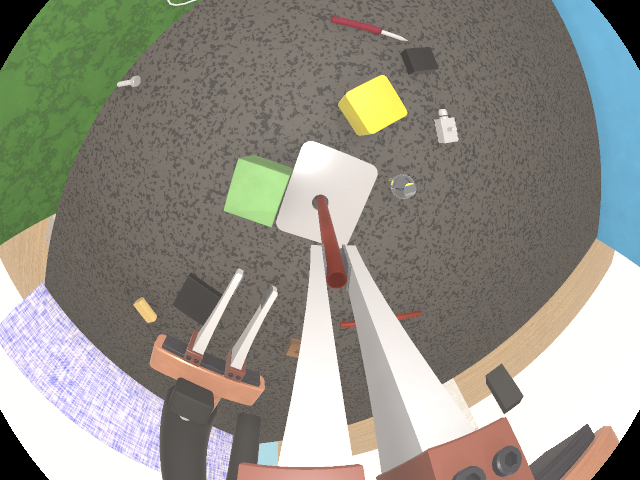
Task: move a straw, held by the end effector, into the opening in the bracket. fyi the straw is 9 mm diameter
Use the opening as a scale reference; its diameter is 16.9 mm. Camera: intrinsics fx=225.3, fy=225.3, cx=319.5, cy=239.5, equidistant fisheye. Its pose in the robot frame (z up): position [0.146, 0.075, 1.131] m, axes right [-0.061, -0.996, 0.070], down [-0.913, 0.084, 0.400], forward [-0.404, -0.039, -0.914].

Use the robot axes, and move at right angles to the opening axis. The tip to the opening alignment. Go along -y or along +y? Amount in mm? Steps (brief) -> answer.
Move right ≈ -0.2 mm, along [-0.06, -1.00, 0.00]
Move down in the image ≈ 4.9 mm, along [-1.00, 0.06, 0.00]
y: -0.2 × -1.0 + 4.9 × 0.06 = 0.5 mm
So: 0.5 mm +y
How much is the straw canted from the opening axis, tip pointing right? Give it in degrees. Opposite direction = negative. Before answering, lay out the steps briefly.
Tip at (321, 199)
50 mm back along its center line: (324, 215)
If it were straight, that would be at (325, 214)
The difference has a component of 1.7 px left
At about 1.31 px/mm, that's 1.7 / 1.31 = 1.3 mm
Its rear end leans asin(1.3 / 50) = 1° that way, so its tip points right
So: +1
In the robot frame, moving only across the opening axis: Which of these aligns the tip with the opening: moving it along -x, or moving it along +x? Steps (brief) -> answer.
Move right ≈ -0.2 mm, along [-0.06, -1.00, 0.00]
Move down in the image ≈ 4.9 mm, along [-1.00, 0.06, 0.00]
x: -0.2 × -0.06 + 4.9 × -1.0 = -4.9 mm
So: -x
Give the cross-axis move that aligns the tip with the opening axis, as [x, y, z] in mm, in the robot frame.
[-4.9, 0.5, 0.0]
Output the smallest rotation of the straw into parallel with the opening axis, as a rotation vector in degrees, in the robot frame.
[1, 1, 0]
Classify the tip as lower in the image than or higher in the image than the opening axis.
higher
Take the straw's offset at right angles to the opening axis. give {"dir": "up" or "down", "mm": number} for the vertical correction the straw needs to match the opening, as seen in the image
{"dir": "down", "mm": 4.9}
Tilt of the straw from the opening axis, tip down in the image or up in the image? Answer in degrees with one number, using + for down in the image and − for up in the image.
-1
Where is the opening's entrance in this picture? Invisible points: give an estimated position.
(320, 202)
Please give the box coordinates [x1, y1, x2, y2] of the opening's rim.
[311, 194, 328, 210]
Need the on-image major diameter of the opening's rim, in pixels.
17
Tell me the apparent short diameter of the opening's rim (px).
16
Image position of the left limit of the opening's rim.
(311, 203)
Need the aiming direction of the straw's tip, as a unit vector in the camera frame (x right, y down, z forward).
[-0.04, -0.41, 0.91]
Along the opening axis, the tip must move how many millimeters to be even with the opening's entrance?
Hard to tell from nearly end-on: roughly 0 to 12 mm. A side view would help.
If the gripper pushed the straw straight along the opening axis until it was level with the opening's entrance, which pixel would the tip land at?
(320, 198)
